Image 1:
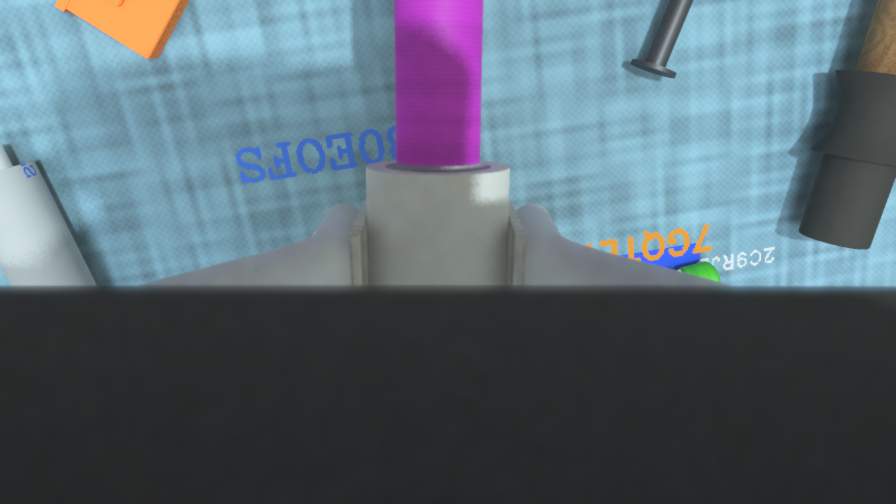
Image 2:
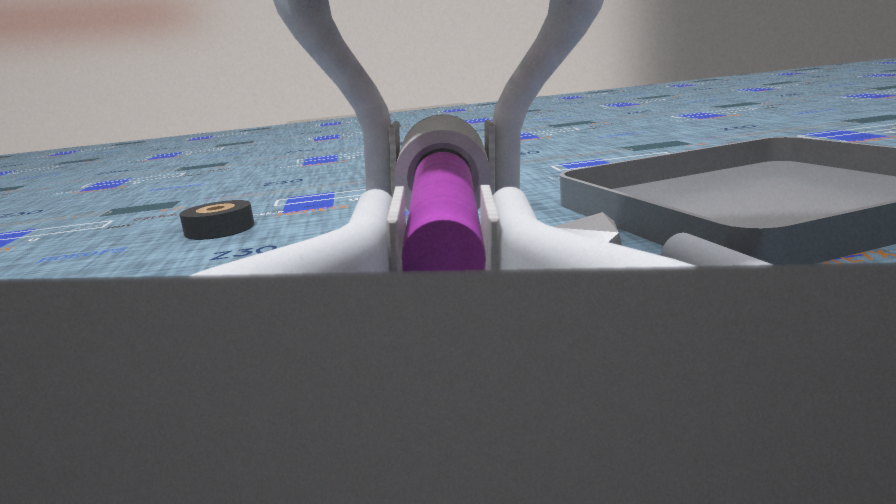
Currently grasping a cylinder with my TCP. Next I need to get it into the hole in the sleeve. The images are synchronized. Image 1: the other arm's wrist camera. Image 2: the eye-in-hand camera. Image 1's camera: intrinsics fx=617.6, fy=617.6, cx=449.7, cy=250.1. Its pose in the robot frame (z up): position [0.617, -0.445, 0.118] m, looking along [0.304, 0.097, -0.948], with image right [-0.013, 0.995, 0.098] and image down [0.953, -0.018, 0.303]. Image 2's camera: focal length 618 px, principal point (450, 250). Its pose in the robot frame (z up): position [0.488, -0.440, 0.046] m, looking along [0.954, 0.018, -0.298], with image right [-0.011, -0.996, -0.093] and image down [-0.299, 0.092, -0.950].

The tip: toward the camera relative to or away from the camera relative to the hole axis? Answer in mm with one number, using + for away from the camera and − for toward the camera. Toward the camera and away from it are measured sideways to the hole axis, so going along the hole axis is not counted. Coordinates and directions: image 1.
0.2
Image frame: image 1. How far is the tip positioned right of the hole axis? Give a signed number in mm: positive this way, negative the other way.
0.0
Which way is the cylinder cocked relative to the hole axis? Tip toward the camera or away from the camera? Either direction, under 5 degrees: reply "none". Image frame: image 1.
none
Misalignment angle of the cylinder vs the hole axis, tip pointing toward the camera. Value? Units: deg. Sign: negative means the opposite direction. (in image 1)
0
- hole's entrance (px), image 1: (437, 166)
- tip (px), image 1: (437, 161)
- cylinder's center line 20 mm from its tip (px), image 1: (438, 31)
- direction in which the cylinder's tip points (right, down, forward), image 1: [-0.01, 0.97, 0.24]
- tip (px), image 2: (443, 180)
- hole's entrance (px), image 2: (442, 178)
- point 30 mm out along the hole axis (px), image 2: (443, 216)
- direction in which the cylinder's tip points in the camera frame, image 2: [-0.01, -0.36, 0.93]
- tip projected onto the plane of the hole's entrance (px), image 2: (443, 179)
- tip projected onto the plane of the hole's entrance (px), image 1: (437, 165)
